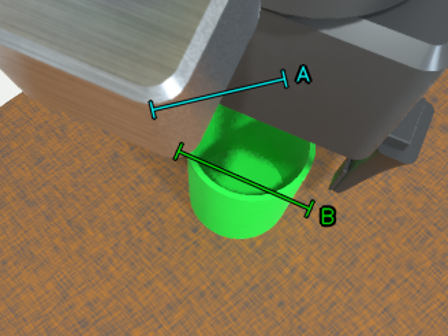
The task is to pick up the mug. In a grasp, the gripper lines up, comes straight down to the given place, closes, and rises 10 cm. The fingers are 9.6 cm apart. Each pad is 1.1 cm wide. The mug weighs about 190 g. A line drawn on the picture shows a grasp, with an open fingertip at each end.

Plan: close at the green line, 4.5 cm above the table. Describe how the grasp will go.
It's held firmly, and lifts cleanly.
